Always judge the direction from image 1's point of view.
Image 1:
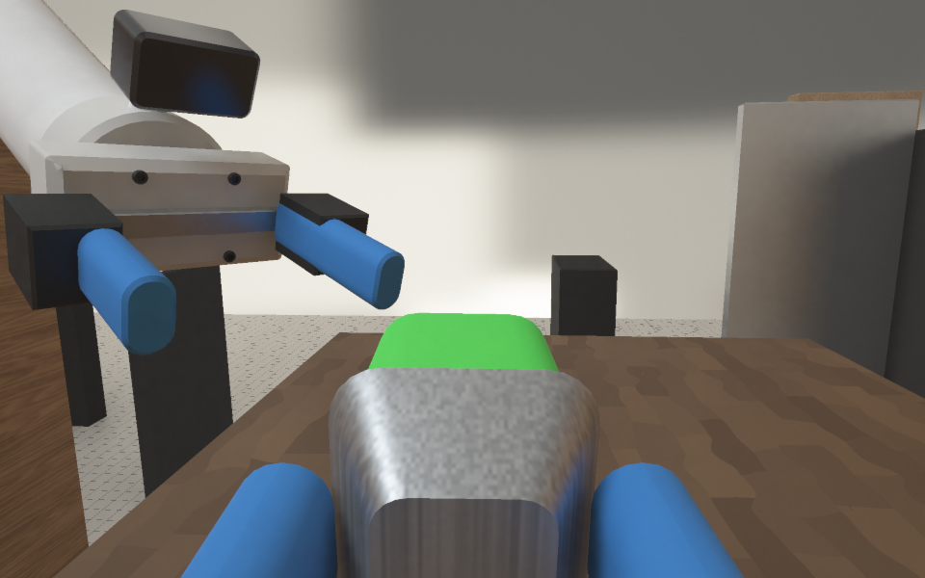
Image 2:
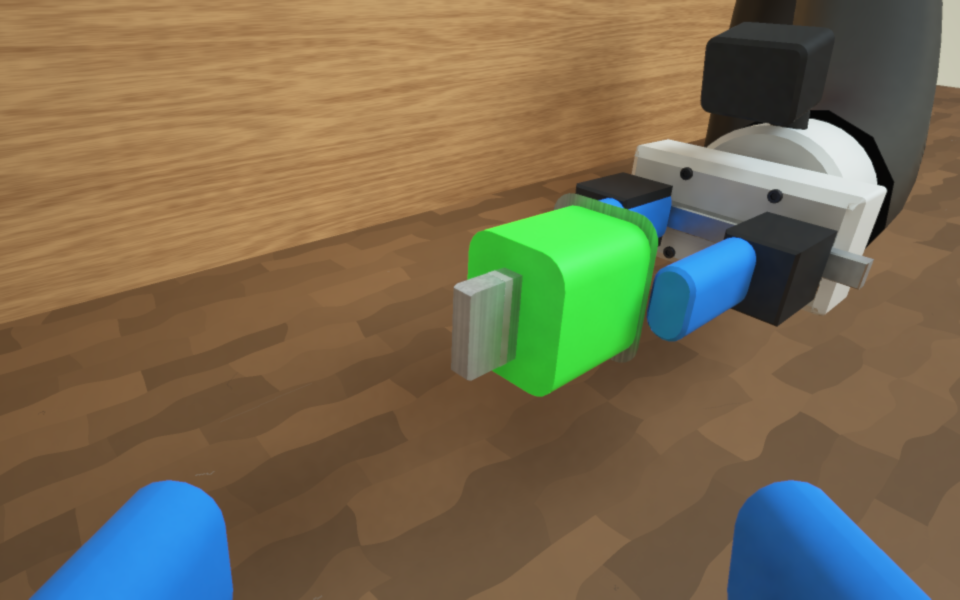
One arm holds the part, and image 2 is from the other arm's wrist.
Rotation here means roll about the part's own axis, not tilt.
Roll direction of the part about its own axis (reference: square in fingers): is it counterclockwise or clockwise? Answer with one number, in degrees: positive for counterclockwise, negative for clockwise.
-1

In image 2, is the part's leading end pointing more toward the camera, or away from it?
Toward

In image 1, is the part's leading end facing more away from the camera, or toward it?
Away
